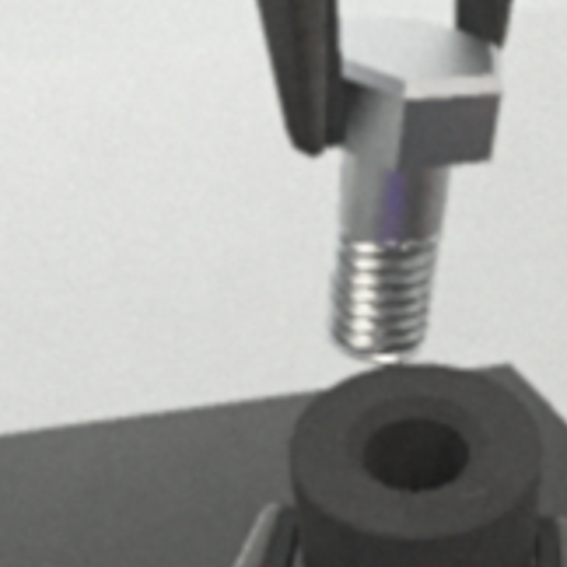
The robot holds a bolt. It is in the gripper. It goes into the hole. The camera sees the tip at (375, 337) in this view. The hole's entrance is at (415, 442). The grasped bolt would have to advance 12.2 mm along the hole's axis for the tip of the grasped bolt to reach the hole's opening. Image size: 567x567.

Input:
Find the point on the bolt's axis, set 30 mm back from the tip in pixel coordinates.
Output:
(406, 81)

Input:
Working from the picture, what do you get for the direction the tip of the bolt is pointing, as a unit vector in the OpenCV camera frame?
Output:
[-0.14, 0.78, 0.60]

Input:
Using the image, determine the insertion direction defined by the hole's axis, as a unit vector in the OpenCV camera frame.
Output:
[0.00, 0.69, 0.72]

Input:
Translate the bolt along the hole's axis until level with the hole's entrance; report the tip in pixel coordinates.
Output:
(379, 416)

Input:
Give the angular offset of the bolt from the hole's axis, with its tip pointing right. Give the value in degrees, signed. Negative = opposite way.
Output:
-8

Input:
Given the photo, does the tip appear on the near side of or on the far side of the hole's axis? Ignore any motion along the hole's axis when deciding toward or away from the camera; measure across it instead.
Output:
far side

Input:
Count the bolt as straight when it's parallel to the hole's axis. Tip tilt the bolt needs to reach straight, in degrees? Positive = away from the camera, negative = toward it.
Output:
+8°

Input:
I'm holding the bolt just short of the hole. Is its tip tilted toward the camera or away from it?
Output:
Toward the camera.

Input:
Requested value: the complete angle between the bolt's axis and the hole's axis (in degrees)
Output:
12 degrees
